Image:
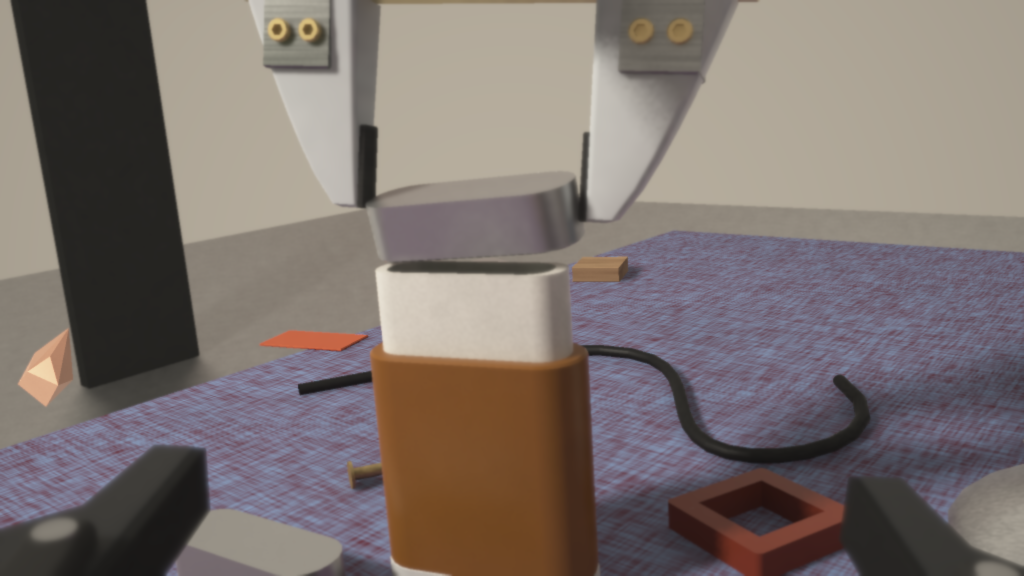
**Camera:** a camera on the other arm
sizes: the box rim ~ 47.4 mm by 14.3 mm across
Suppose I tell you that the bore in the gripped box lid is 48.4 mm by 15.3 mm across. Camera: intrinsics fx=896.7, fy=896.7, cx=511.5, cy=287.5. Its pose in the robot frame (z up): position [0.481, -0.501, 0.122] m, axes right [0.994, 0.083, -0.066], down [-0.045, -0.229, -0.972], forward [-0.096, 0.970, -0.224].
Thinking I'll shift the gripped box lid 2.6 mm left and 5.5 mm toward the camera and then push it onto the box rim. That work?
No. Tilt the gripped box lid's top 7° right and 6° away from the camera, pivoting on its lower end. Then make that move, and slide it straight on.
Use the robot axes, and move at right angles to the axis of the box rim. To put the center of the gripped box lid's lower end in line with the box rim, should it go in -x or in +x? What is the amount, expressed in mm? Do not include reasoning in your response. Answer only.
1.8 mm -x
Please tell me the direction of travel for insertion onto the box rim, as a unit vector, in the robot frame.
[0.00, 0.00, -1.00]
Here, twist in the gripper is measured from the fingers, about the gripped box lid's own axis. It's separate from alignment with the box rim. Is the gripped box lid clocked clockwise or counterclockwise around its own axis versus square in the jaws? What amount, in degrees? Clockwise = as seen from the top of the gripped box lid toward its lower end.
5° clockwise
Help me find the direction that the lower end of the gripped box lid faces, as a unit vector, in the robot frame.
[0.11, 0.13, -0.99]
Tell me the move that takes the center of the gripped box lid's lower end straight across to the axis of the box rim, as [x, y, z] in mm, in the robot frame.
[-1.8, -5.8, 0.0]
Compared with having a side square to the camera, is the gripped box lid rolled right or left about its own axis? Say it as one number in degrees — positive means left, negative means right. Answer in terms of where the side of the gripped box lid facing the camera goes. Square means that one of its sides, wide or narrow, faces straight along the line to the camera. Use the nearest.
27
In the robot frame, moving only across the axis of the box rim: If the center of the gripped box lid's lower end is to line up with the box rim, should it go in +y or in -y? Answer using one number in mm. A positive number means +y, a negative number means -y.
-5.8
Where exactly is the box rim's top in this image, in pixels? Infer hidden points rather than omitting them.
(469, 267)
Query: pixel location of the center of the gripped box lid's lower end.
(478, 244)
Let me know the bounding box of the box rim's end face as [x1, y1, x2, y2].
[375, 260, 568, 275]
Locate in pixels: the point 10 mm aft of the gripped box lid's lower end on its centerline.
(470, 204)
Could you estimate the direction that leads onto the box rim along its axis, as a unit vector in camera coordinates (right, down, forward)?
[0.07, 0.97, 0.22]
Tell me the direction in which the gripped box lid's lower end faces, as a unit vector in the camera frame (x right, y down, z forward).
[0.19, 0.92, 0.33]
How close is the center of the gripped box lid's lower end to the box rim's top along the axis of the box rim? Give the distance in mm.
4.3 mm
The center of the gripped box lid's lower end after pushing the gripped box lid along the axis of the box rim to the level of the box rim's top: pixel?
(480, 262)
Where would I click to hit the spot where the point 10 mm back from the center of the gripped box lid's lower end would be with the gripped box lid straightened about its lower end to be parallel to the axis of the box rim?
(475, 203)
